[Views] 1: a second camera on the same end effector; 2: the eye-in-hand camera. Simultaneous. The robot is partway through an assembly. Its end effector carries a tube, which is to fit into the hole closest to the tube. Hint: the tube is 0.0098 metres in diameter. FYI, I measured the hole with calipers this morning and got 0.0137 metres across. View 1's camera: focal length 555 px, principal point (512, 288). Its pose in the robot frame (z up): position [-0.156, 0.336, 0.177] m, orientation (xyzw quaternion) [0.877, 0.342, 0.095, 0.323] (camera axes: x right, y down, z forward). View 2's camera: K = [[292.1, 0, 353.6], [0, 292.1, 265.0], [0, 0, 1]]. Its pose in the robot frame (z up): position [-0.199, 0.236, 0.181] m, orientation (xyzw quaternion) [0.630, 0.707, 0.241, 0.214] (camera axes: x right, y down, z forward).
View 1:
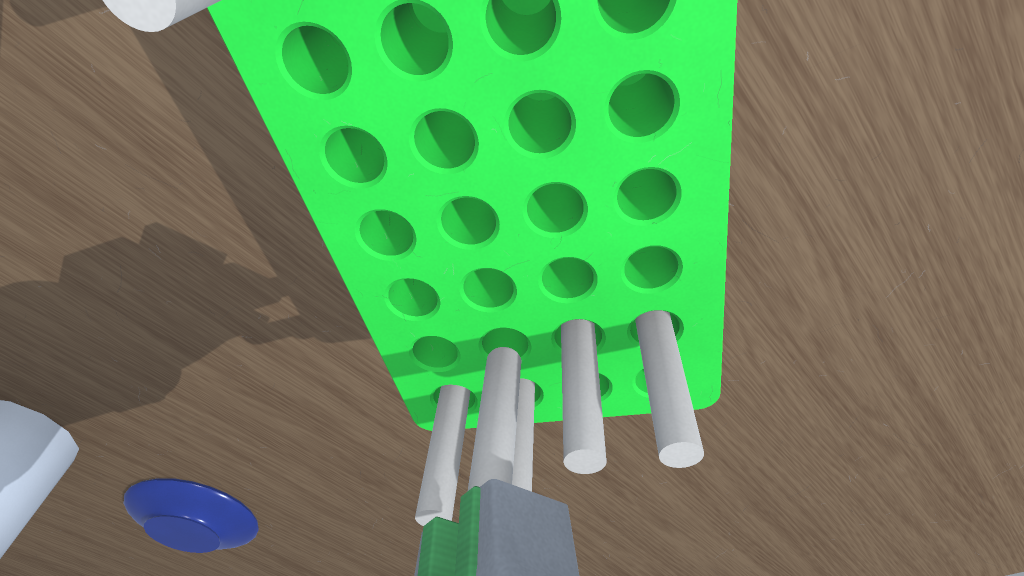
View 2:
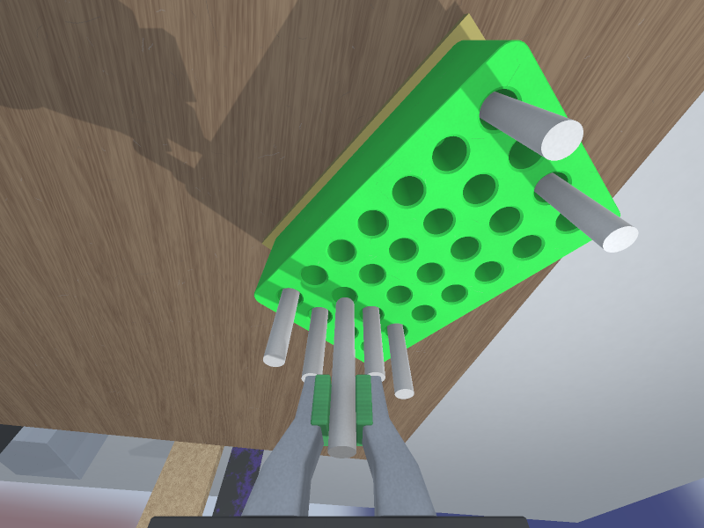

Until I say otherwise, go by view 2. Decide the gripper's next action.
It's lined up and straight, so guide it straight in.
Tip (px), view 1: (504, 358)
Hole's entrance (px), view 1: (504, 346)
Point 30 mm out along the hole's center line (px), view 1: (497, 431)
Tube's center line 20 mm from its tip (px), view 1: (498, 413)
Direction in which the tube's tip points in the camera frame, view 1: [0.07, -0.61, 0.79]
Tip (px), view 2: (345, 303)
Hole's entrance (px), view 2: (344, 297)
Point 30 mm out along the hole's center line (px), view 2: (342, 340)
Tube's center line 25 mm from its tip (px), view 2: (344, 339)
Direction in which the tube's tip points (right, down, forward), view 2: [-0.01, -0.59, 0.81]
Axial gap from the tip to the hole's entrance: 5 mm
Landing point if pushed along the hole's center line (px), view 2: (345, 296)
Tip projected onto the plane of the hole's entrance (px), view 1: (505, 345)
